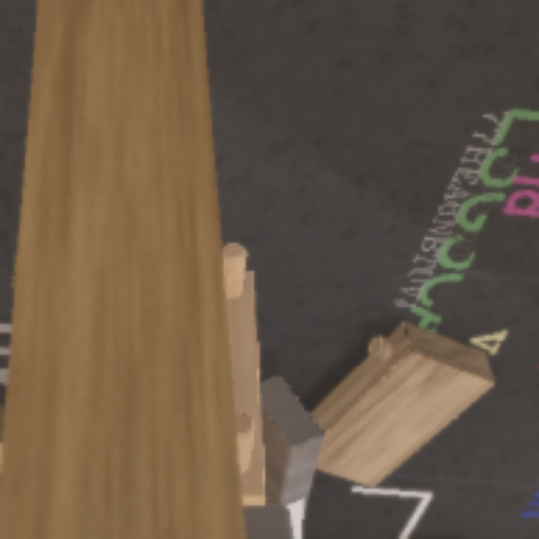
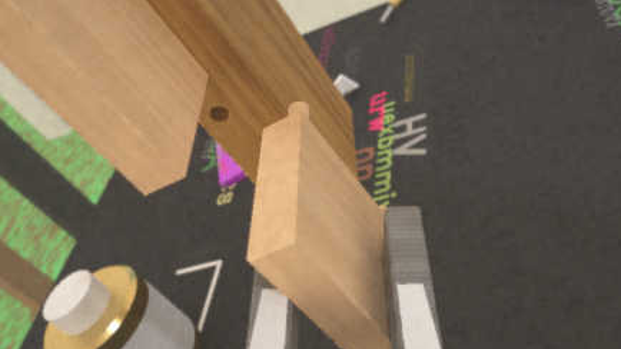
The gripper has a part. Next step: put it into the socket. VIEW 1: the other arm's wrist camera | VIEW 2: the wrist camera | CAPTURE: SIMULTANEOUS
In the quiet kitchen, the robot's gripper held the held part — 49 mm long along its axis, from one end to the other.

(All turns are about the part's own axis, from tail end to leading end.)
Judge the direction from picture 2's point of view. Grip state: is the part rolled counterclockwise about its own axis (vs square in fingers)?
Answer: yes

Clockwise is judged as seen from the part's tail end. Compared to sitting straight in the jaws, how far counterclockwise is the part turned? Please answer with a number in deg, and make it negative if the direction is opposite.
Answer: 30

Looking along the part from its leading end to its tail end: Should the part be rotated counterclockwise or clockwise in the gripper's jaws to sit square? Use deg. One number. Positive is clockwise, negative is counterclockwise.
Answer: -30
